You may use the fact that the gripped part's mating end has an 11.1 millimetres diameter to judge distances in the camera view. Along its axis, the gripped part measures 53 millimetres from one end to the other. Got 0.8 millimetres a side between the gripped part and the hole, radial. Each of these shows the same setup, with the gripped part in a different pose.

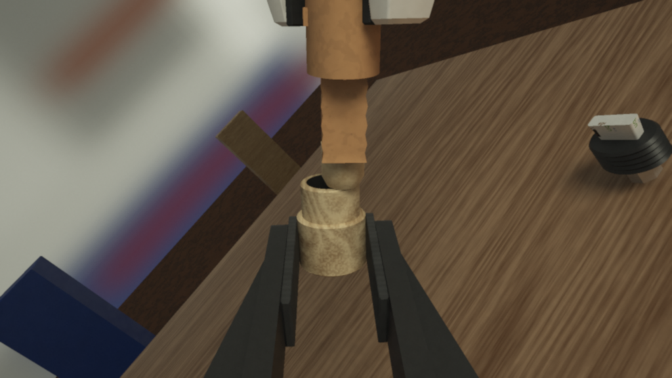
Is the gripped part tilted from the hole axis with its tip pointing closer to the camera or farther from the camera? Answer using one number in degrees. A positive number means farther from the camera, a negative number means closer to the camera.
2

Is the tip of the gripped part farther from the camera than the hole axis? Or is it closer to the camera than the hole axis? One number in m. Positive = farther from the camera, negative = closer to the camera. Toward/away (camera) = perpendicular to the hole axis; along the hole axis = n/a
-0.004

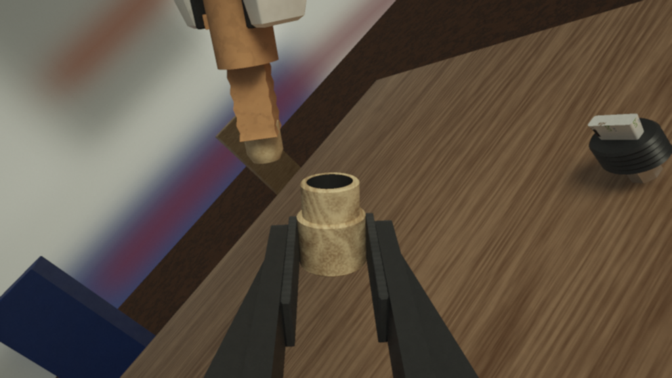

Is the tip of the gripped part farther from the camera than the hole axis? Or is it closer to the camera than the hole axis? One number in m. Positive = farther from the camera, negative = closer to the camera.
0.021

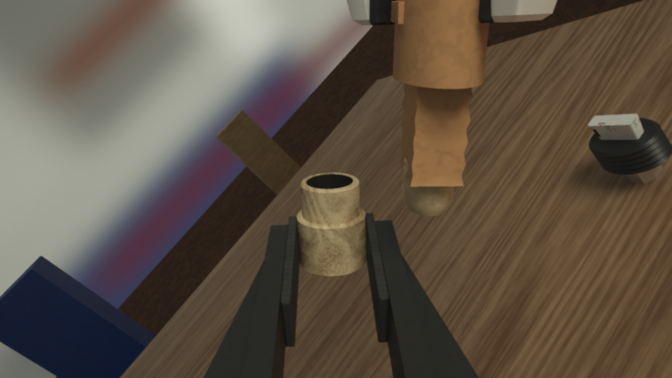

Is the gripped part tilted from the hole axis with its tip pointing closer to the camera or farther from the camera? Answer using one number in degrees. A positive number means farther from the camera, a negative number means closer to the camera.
2

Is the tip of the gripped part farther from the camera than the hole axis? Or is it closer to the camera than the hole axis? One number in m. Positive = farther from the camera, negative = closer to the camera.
-0.021

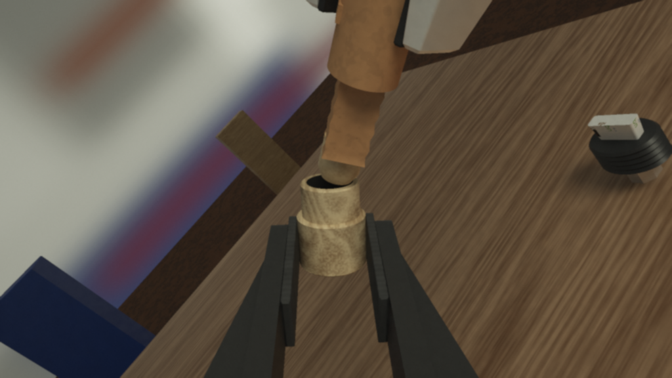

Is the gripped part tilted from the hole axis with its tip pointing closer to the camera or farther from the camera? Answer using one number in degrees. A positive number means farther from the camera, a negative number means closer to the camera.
11

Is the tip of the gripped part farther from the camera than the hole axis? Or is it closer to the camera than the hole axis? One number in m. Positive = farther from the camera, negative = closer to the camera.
-0.001

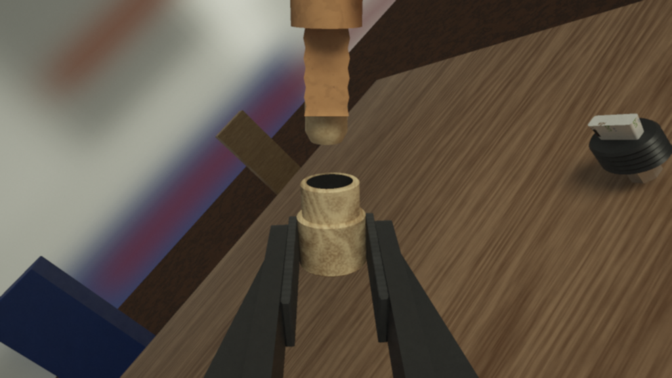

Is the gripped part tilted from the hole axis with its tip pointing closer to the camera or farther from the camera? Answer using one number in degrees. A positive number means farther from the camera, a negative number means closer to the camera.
2

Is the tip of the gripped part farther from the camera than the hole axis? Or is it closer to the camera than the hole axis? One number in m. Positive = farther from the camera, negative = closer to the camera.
0.002

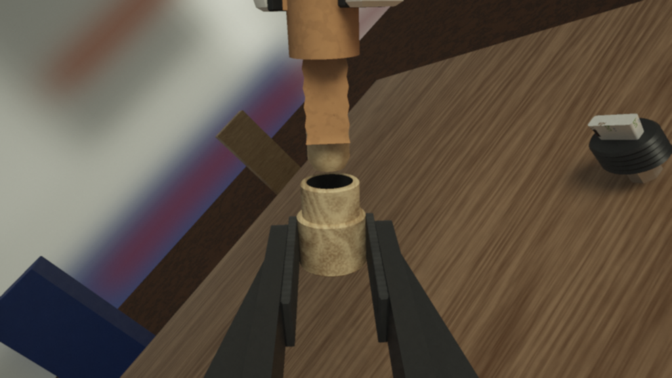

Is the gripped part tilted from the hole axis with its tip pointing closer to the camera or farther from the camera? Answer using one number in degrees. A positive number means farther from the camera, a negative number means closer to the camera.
0

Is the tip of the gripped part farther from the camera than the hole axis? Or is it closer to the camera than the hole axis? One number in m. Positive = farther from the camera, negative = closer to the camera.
0.000

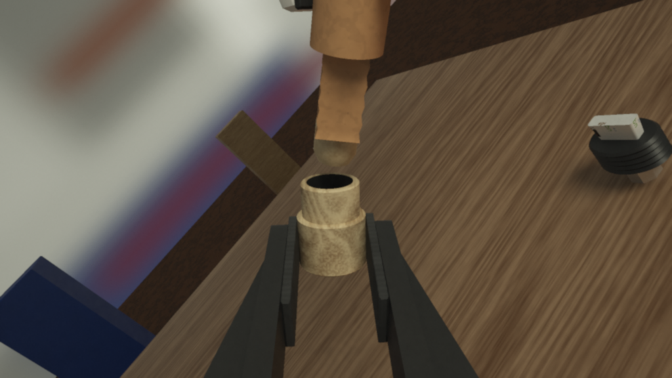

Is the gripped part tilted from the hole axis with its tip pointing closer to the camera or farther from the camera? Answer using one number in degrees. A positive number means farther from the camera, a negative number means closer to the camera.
7

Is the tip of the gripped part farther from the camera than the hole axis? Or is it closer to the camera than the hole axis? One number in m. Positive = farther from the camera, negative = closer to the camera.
-0.001
